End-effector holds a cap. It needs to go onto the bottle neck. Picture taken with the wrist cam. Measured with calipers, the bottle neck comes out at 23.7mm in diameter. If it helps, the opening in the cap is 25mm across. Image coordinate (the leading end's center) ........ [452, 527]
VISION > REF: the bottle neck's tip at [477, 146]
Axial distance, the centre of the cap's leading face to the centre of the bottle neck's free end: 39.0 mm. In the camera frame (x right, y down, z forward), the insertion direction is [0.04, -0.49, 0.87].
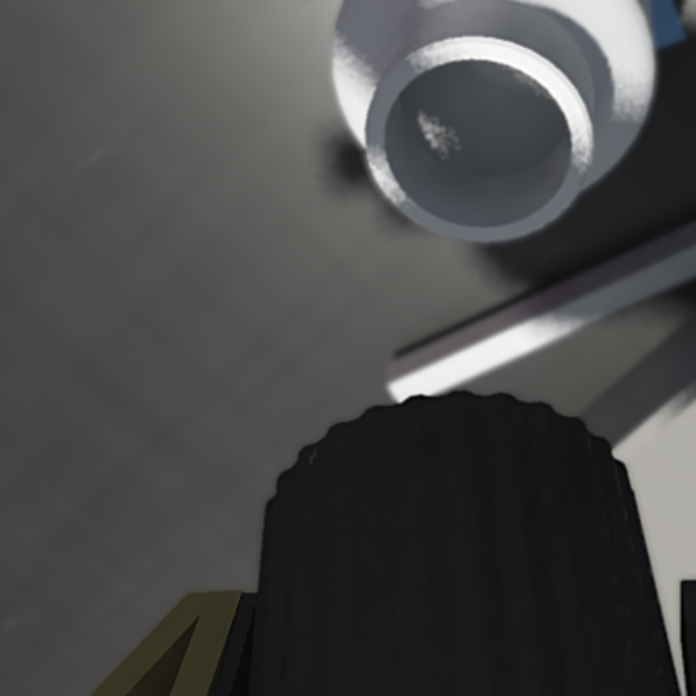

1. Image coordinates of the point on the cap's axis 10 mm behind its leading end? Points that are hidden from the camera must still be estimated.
[459, 630]

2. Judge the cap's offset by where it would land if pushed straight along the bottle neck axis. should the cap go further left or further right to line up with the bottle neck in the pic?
further left

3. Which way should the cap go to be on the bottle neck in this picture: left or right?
left

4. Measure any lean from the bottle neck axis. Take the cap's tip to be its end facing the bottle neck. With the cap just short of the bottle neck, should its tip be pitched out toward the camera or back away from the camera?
Back away from the camera

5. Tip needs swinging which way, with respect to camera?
Away from the camera.

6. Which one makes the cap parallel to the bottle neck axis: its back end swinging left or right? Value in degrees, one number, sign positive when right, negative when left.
-10

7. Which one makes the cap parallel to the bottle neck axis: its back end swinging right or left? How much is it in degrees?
left, 10 degrees

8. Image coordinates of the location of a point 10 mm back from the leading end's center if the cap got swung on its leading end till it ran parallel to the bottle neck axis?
[437, 623]

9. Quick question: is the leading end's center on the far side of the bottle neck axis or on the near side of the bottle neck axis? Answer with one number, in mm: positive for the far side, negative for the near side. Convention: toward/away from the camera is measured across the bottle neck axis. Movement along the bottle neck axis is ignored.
15

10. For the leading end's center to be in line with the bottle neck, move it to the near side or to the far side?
near side

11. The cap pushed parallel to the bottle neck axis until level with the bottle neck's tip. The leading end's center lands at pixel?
[490, 270]

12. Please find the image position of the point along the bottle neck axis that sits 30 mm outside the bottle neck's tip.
[445, 311]

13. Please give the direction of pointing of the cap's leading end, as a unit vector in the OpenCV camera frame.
[-0.12, -0.56, 0.82]

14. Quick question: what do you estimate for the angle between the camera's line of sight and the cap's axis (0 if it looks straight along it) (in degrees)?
49 degrees
